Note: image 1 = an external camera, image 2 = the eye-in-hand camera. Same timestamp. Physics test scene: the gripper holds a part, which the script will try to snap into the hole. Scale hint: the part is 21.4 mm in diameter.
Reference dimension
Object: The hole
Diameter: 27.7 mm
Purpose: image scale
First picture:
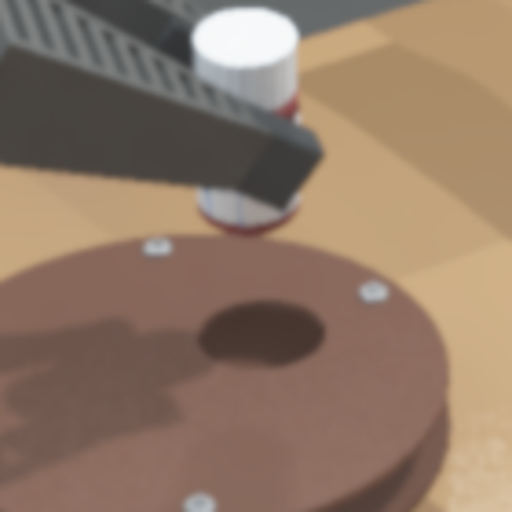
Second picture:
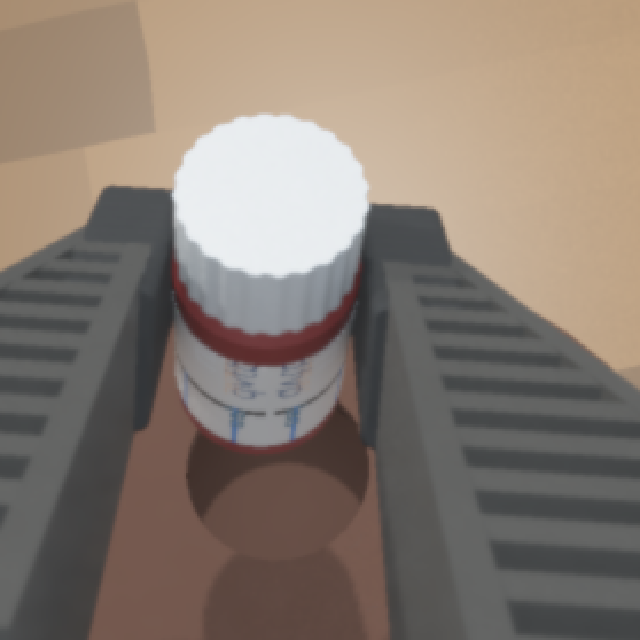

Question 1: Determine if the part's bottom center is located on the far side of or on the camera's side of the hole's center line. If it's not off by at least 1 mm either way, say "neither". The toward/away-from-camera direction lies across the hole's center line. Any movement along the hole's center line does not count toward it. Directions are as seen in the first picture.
neither
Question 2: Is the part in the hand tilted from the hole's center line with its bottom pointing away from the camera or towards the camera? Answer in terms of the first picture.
away
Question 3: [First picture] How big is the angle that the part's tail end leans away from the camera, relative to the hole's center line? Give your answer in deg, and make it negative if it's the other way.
-6.4
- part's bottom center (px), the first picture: (248, 212)
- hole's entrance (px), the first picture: (261, 334)
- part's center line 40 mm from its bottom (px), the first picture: (245, 53)
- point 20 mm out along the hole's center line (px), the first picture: (257, 254)
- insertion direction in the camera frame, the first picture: [0.02, 0.90, 0.44]
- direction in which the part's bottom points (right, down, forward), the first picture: [-0.01, 0.85, 0.53]
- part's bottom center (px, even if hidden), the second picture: (258, 381)
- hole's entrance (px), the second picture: (277, 466)
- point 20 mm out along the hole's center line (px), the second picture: (266, 407)
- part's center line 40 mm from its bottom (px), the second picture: (269, 211)
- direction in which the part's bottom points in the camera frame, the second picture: [-0.03, 0.66, 0.75]
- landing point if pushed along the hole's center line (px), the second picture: (275, 474)
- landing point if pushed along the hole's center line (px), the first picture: (255, 334)
